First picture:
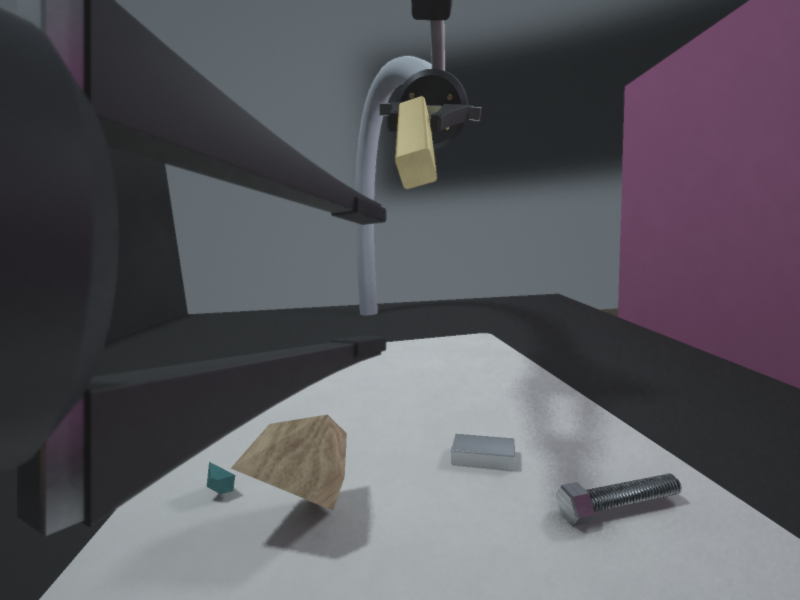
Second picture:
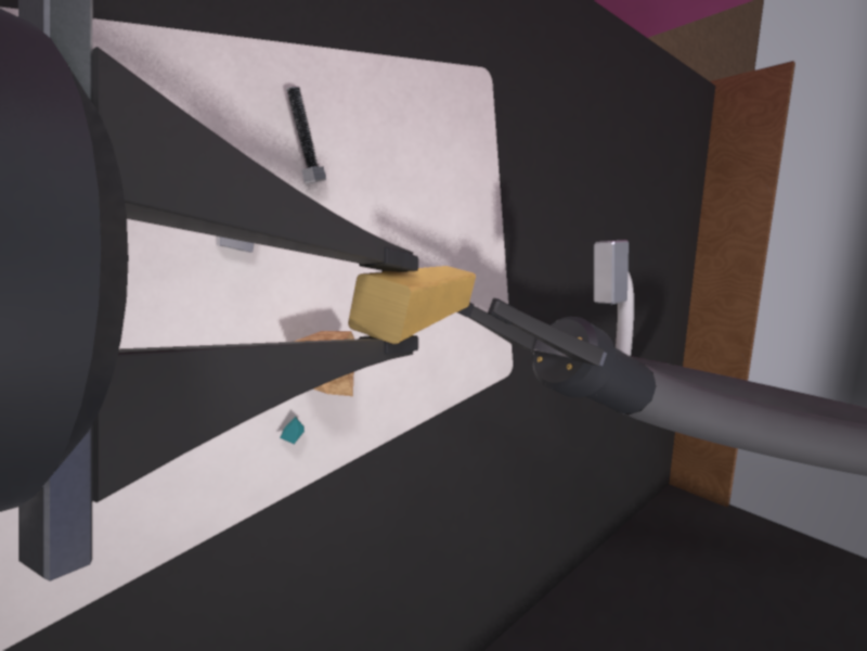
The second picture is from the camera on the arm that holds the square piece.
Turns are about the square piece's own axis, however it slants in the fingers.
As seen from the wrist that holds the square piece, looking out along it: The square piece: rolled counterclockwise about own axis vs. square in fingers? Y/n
no
